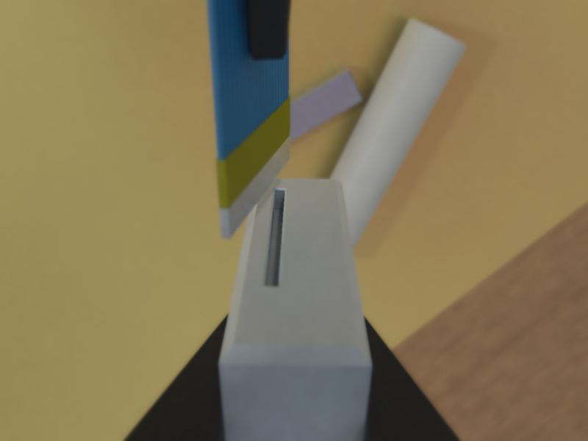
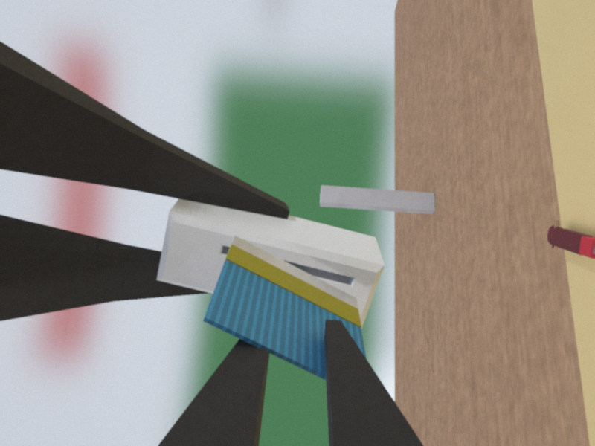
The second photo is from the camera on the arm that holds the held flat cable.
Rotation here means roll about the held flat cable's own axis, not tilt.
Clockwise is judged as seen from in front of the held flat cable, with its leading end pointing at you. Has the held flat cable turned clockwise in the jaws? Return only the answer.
no
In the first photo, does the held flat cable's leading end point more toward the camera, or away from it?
away
